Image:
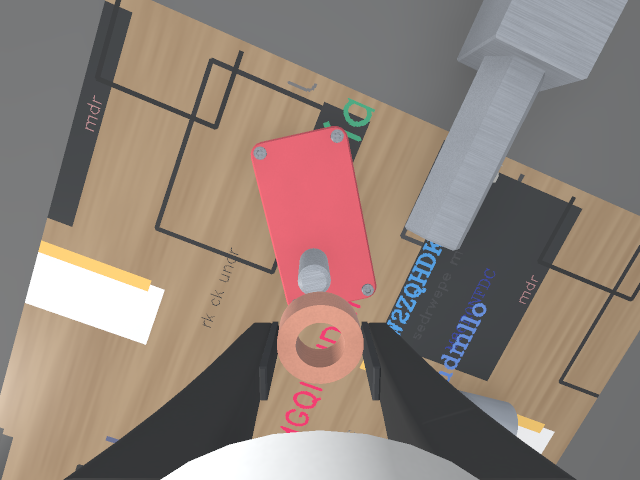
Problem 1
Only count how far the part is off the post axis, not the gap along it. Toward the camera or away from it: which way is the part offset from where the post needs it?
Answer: Away

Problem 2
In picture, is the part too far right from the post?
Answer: Yes

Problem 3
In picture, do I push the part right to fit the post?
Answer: No
